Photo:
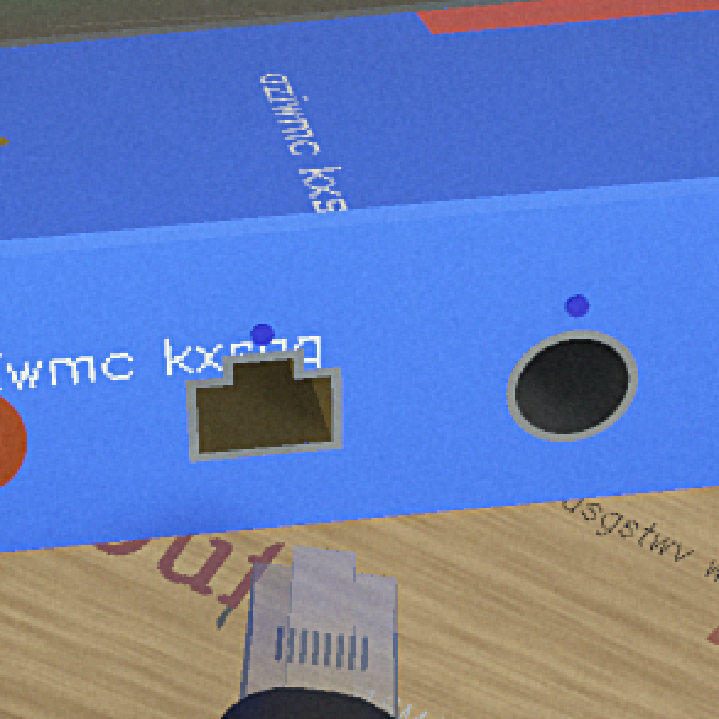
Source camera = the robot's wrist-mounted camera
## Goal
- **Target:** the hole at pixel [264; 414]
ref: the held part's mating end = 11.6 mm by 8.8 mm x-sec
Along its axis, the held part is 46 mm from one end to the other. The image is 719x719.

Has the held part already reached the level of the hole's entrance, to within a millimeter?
no
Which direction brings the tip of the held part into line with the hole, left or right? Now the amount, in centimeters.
left, 0.05 cm
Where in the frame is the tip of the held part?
(323, 597)
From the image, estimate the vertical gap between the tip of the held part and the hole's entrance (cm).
1.15 cm
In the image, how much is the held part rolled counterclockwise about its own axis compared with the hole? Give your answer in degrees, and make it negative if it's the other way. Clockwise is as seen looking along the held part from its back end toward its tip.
-2
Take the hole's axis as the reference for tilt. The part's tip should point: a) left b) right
a
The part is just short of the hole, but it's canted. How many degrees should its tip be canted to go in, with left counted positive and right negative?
+14°
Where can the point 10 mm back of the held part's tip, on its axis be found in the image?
(319, 695)
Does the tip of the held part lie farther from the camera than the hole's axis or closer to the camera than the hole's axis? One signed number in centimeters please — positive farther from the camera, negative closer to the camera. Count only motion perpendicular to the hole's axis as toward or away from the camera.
1.04
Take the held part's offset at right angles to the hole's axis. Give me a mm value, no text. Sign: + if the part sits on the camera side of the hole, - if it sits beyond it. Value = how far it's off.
-10.4
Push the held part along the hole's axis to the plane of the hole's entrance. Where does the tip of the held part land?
(296, 503)
